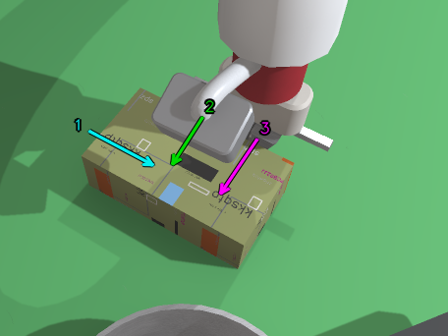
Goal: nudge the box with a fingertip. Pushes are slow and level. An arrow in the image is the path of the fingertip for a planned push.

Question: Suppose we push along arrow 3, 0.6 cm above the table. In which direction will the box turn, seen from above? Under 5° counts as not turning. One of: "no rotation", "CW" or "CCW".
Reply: CW
